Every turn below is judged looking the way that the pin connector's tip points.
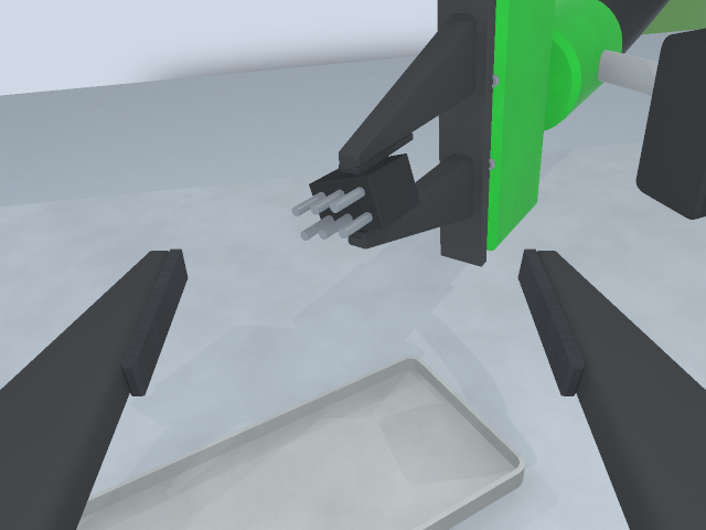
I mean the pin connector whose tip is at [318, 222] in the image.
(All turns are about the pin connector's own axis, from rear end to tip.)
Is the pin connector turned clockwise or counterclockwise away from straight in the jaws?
clockwise
